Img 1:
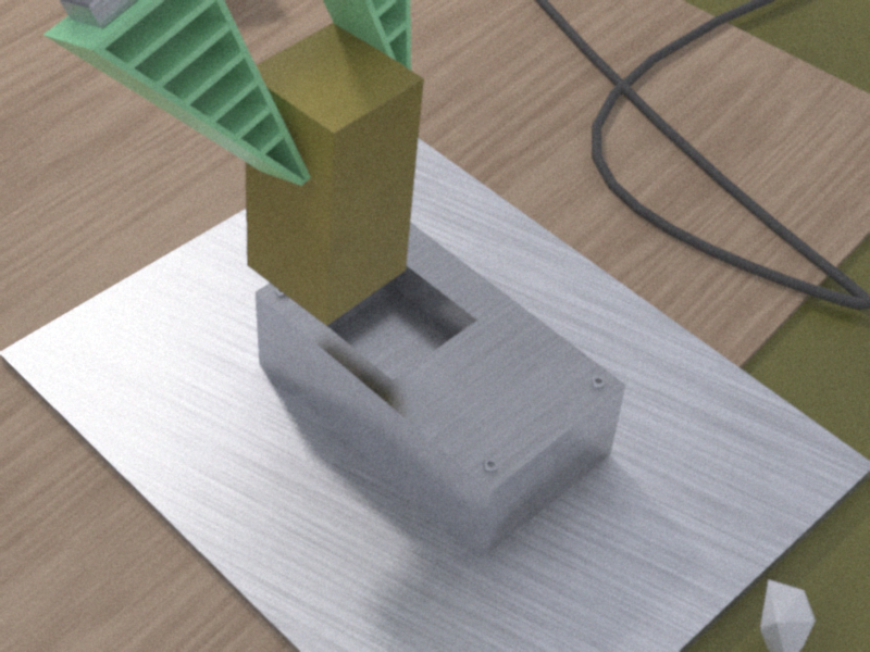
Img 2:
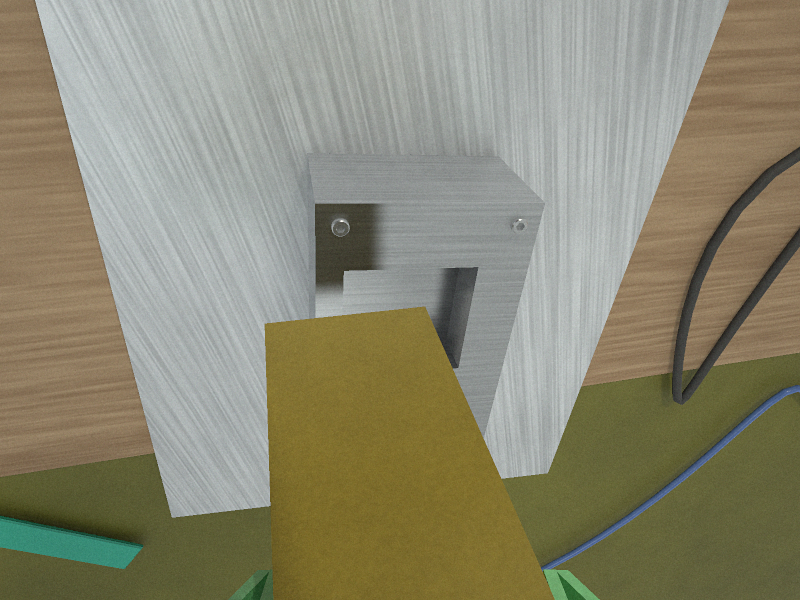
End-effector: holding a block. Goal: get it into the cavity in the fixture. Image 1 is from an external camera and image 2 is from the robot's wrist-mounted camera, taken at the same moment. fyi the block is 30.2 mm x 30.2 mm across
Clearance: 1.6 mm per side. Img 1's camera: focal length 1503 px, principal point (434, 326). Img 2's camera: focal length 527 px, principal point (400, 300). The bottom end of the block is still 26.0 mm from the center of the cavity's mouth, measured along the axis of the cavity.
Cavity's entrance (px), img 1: (394, 316)
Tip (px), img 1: (326, 268)
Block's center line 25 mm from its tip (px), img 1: (329, 199)
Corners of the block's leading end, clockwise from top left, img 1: (246, 265), (327, 213), (406, 270), (326, 326)
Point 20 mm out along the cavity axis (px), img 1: (396, 267)
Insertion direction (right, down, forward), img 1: [-0.05, 0.67, 0.74]
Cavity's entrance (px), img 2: (406, 324)
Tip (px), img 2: (348, 373)
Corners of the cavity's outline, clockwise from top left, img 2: (343, 270), (478, 267), (458, 368), (340, 376)
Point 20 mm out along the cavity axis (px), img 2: (424, 376)
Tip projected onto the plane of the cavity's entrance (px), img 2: (336, 300)
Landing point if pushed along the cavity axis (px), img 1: (327, 332)

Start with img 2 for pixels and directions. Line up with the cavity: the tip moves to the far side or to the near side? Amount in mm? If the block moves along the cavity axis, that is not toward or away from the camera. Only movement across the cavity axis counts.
12.8 mm to the far side

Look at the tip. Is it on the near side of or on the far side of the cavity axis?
Near side

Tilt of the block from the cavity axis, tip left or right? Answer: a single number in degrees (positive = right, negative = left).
-1

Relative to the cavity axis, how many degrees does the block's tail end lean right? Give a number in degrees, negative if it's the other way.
1

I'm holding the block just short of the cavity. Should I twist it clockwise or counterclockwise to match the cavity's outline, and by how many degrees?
Clockwise, 3 degrees.

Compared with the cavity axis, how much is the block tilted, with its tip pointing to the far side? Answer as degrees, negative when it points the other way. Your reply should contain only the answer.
-1

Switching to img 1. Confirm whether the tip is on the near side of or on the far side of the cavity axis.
Near side

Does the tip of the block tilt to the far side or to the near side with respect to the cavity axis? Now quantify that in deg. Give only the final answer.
1 degree to the near side
